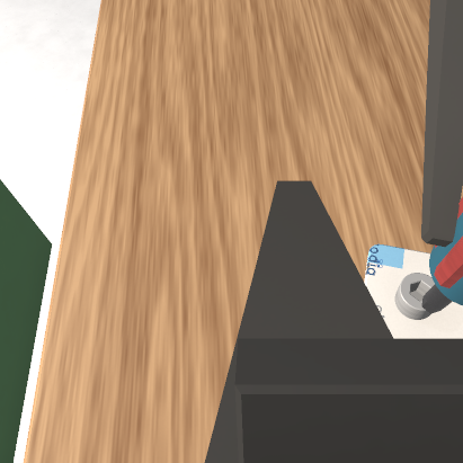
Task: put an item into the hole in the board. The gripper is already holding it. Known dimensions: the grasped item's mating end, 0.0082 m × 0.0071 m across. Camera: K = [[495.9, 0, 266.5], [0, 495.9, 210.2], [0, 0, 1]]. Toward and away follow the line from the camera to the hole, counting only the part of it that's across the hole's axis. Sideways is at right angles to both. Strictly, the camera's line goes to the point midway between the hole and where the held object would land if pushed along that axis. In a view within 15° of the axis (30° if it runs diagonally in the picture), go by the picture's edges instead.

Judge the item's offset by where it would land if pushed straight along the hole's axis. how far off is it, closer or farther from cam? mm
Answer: closer, 6 mm
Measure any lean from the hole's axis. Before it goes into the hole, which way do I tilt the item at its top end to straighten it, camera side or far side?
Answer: Far side
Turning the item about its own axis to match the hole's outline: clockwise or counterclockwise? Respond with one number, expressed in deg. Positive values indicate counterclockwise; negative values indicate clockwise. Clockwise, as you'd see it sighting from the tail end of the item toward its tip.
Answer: 0
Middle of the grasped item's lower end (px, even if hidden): (431,303)
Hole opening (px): (420,290)
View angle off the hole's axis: 28°
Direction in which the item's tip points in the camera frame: [0.08, 0.38, 0.92]
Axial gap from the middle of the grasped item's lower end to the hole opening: 7 mm
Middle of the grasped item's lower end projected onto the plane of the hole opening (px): (427,310)
